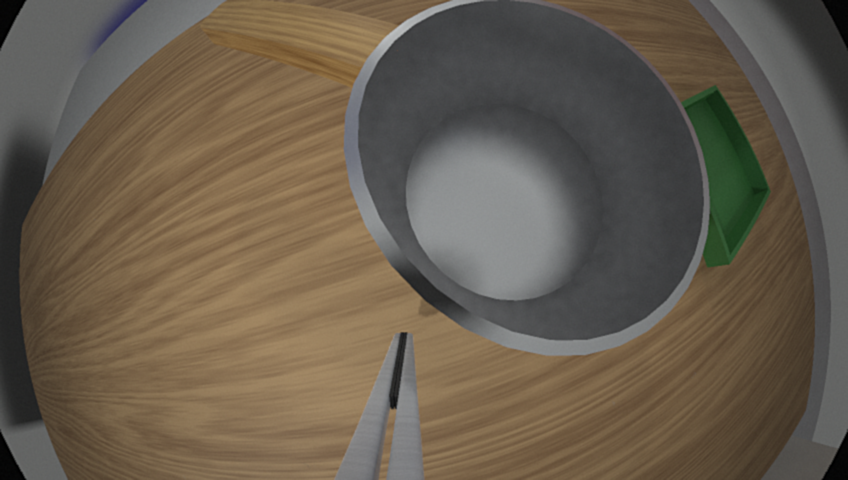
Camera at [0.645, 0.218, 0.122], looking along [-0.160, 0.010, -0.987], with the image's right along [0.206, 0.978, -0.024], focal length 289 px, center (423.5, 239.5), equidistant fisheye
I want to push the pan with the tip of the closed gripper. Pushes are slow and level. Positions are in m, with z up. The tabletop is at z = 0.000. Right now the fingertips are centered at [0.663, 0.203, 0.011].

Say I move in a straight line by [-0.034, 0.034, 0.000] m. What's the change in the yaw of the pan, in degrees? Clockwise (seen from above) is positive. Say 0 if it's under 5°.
0

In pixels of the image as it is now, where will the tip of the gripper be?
[472, 233]
